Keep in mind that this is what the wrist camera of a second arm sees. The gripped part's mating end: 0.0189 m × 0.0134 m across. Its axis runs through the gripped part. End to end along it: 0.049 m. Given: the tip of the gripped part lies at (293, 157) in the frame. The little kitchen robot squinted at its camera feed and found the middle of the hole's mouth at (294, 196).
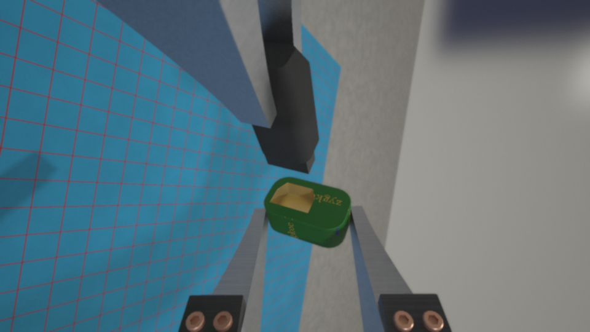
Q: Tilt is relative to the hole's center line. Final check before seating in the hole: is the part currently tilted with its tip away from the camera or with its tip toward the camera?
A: It is tilted with its tip 8° away from the camera.
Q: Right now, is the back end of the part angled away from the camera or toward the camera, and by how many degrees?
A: Toward the camera, 8 degrees
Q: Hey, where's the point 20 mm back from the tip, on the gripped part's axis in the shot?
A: (285, 125)
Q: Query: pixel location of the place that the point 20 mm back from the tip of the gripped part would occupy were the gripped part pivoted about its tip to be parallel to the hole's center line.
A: (288, 119)
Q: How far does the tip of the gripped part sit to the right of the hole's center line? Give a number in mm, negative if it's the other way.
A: 2.5
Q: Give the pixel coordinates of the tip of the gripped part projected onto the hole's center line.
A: (289, 165)
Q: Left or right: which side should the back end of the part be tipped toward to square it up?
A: Right
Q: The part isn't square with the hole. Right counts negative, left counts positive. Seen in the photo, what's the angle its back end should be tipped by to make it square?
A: -4°
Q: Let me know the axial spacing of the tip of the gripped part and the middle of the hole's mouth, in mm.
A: 21.1 mm
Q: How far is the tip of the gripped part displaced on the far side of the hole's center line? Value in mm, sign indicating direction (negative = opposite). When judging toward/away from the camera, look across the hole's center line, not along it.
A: 4.3
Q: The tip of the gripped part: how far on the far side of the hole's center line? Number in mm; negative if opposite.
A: 4.3
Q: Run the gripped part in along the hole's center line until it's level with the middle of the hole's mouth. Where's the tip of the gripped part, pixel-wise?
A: (298, 188)
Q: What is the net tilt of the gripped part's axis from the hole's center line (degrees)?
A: 9°
